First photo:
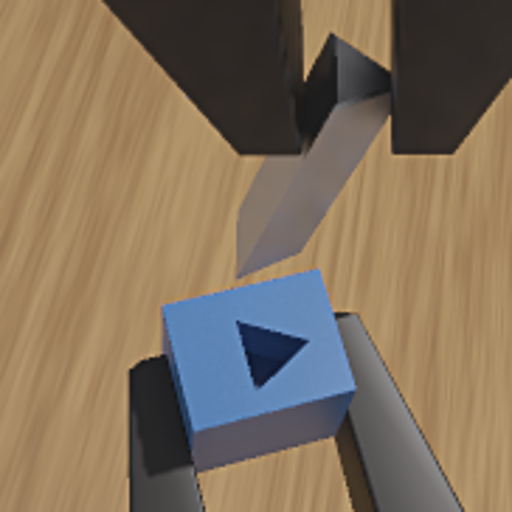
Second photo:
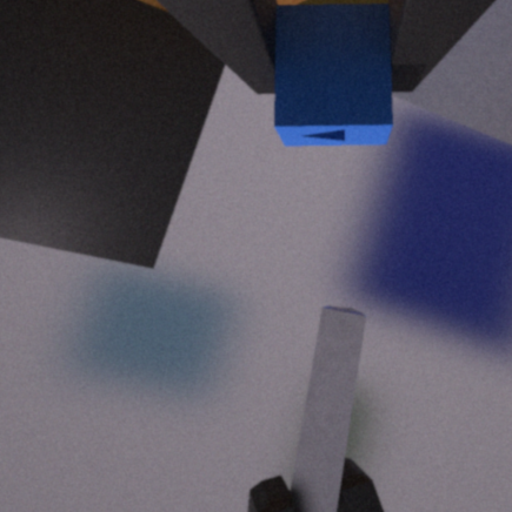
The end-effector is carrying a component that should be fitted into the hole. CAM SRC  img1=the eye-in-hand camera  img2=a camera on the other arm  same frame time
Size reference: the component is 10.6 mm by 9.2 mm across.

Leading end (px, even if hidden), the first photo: (256, 249)
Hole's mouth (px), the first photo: (267, 351)
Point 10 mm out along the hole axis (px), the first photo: (271, 331)
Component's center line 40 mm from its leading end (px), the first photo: (342, 102)
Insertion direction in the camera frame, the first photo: [-0.15, 0.42, 0.89]
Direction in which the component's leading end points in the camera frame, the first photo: [-0.32, 0.45, 0.83]
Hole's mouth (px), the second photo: (329, 135)
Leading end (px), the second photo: (347, 308)
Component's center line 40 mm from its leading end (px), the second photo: (315, 503)
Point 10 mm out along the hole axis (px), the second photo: (329, 175)
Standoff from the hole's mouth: 41 mm
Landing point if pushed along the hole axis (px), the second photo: (345, 137)
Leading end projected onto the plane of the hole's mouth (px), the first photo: (241, 343)
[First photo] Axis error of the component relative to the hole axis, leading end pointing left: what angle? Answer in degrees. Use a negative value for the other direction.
10
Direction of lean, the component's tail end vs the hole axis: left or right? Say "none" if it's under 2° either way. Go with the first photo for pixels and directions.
Right
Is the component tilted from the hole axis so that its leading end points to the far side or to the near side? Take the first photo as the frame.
Near side
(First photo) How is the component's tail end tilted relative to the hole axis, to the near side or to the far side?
Far side
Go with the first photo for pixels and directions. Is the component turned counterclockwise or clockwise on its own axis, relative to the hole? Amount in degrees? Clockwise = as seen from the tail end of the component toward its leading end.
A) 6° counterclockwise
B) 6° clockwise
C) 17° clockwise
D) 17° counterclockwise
C
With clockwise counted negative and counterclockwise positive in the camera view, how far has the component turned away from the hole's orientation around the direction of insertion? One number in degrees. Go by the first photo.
-17°
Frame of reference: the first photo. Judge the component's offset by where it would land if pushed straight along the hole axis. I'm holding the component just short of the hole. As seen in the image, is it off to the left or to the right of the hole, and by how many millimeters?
To the left, 4 mm
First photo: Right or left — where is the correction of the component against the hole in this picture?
Right
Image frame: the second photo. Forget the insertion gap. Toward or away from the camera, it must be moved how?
Toward the camera
